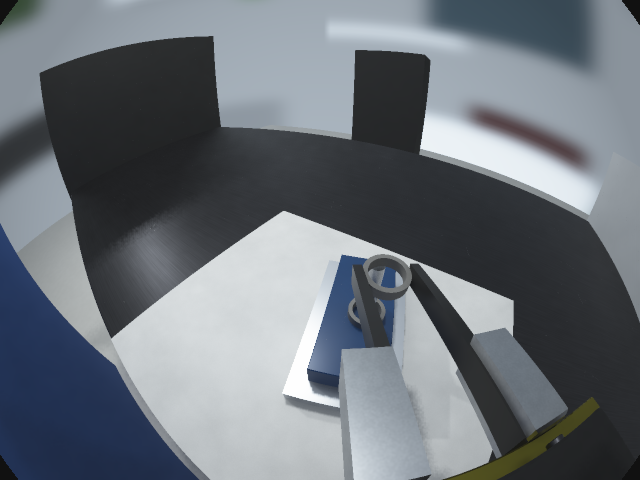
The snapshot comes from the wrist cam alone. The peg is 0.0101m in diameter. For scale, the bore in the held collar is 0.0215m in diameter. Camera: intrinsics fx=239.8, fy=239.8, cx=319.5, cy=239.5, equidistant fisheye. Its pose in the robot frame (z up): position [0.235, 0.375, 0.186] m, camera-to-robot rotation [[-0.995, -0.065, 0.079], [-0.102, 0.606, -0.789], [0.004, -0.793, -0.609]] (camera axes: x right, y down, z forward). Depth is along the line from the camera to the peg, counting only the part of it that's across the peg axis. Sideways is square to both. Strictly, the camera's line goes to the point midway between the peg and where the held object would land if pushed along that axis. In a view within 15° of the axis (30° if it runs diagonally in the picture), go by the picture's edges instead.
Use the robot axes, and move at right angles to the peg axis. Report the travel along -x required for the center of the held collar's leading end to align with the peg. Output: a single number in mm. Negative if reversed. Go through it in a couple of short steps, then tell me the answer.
Move right ≈ -6.3 mm, along [-0.97, 0.25, 0.00]
Move to the far side ≈ 12.3 mm, along [-0.25, -0.97, 0.00]
x: -6.3 × -0.97 + 12.3 × -0.25 = 3.0 mm
=> -3.0
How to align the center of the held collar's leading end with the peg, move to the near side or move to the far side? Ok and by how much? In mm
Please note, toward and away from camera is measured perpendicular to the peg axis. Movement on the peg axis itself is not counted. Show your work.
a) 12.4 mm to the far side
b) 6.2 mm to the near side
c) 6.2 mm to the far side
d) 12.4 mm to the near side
Bottom at (384, 280), peg at (377, 264)
Gap along the axis ≈ 1.0 mm
Pushed straight on, it lands at (384, 281)
Its miss has a component of 14.7 px to the near side
Scale that way ≈ 1.19 px/mm
Offset = 14.7 / 1.19 = 12.4 mm
=> a
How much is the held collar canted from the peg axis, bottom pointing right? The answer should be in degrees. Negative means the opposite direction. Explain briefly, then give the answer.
Bottom at (384, 280)
10 mm back along its center line: (388, 268)
If it were straight, that would be at (388, 267)
The difference has a component of 0.7 px right
At about 1.86 px/mm, that's 0.7 / 1.86 = 0.4 mm
Its rear end leans asin(0.4 / 10) = 2° that way, so its bottom points left
=> -2
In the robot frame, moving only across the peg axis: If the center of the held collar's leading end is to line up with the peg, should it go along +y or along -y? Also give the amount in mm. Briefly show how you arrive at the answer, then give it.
Move right ≈ -6.3 mm, along [-0.97, 0.25, 0.00]
Move to the far side ≈ 12.3 mm, along [-0.25, -0.97, 0.00]
y: -6.3 × 0.25 + 12.3 × -0.97 = -13.5 mm
=> -y, 13.5 mm
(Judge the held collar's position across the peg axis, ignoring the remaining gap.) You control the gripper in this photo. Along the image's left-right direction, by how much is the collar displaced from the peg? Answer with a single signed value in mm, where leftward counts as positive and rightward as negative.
-6.3 mm
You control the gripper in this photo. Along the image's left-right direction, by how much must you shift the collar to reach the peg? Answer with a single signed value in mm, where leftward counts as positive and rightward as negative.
+6.3 mm
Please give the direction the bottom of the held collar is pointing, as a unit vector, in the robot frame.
[0.02, -0.06, -1.00]
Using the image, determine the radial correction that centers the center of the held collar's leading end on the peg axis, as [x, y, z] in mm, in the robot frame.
[3.0, -13.5, 0.0]
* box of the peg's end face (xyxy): [369, 259, 385, 270]
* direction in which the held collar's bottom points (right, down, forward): [-0.02, 0.75, 0.66]
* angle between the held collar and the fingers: 69 degrees
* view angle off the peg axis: 48 degrees
